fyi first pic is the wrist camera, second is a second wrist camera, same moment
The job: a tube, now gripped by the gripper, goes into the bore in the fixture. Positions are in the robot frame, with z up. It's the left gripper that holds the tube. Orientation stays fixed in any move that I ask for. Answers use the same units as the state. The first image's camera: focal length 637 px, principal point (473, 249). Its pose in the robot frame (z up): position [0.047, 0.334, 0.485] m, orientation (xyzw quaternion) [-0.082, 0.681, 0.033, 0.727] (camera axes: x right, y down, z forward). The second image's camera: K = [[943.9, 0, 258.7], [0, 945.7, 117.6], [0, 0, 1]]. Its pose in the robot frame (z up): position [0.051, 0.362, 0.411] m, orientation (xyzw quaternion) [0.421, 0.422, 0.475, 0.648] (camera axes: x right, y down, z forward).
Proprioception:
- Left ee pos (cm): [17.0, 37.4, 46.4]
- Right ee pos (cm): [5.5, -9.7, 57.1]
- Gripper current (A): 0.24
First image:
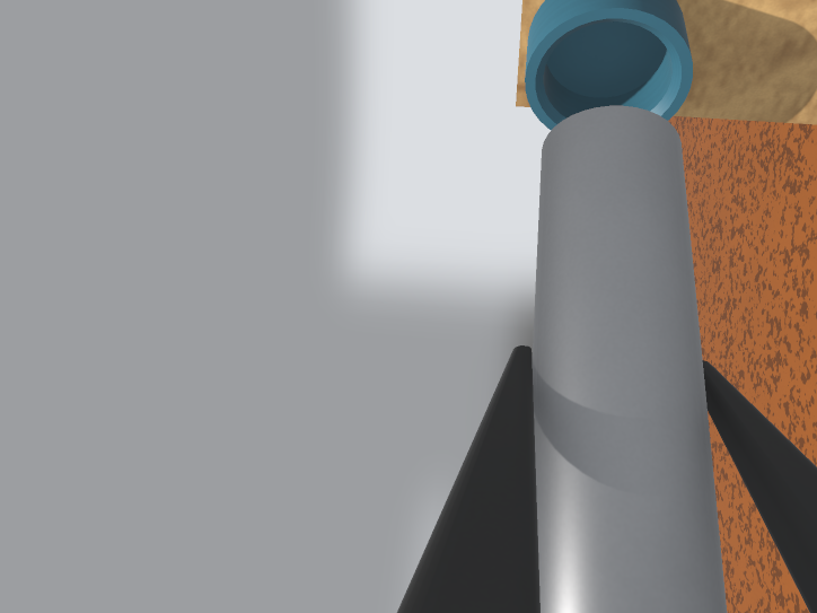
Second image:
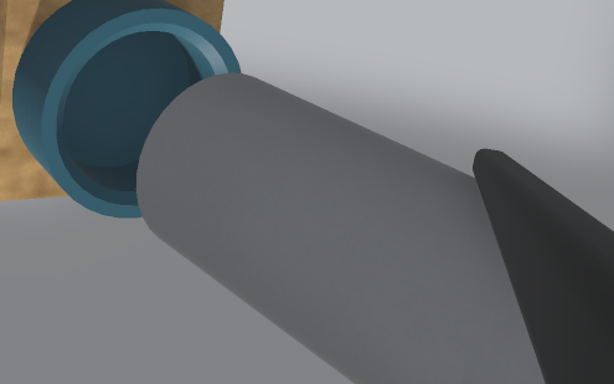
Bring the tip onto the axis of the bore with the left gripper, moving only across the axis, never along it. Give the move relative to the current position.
[-0.1, -0.1, 0.0]
